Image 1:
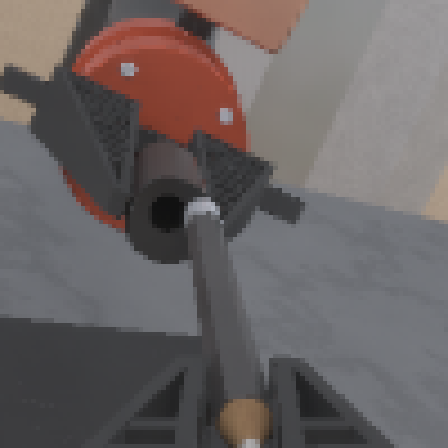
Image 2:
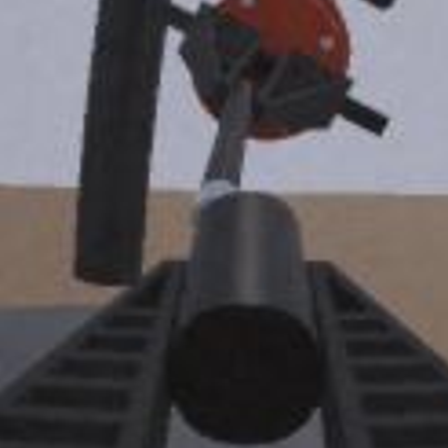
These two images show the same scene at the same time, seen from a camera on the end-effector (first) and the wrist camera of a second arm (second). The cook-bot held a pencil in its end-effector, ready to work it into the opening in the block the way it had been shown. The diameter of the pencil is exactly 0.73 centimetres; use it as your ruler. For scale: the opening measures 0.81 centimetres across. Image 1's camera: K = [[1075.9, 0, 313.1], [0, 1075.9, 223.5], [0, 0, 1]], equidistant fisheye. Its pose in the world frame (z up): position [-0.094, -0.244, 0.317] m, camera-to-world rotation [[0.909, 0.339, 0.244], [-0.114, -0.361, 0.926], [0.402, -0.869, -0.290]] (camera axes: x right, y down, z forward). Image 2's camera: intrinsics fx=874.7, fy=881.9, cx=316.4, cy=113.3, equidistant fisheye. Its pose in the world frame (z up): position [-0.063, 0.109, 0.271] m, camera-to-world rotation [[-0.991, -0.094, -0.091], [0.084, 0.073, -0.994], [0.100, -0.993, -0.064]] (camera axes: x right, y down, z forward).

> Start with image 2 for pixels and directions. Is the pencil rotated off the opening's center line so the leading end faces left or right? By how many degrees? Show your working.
Leading end at [213, 220]
50 mm back along its center line: [230, 143]
If it were straight, that would be at [223, 145]
The difference has a component of 6.9 px right
At about 4.61 px/mm, that's 6.9 / 4.61 = 1.5 mm
Its rear end leans asin(1.5 / 50) = 2° that way, so its leading end points left
=> left, 2 degrees
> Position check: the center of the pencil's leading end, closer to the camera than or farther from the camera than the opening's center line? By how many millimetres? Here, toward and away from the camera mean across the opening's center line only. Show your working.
Image 2: leading end at [213, 220], opening at [253, 238]
Image 1: leading end at [201, 214], opening at [168, 213]
Let g be the gap along the axis, d the offset away from image 2's camera, and s the offset to the right in image 2
s ≈ -6.7 mm
In image 2 it looks 2.9 mm out along the axis: 0.34 g - 0.94 d - 0.06 s = 2.9
In image 1 it looks 1.3 mm out along the axis: 0.23 g + 0.83 d - 0.5 s = 1.3
Solving: g = 0.3 mm, d = -2.6 mm
=> closer, 2.6 mm
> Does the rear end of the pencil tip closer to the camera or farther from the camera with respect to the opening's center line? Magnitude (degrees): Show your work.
Leading end at [213, 220]
50 mm back along its center line: [230, 143]
If it were straight, that would be at [223, 145]
The difference has a component of 2.3 px closer to the camera
At about 4.52 px/mm, that's 2.3 / 4.52 = 0.5 mm
Its rear end leans asin(0.5 / 50) = 1° that way, so its leading end points farther from the camera
=> closer, 1 degree
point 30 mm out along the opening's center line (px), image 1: [173, 251]
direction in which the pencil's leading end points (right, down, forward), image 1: [-0.14, -0.22, 0.96]
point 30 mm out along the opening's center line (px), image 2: [253, 185]
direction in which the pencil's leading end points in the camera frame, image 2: [0.04, 0.21, -0.98]
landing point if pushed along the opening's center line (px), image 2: [213, 221]
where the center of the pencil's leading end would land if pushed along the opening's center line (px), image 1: [201, 214]
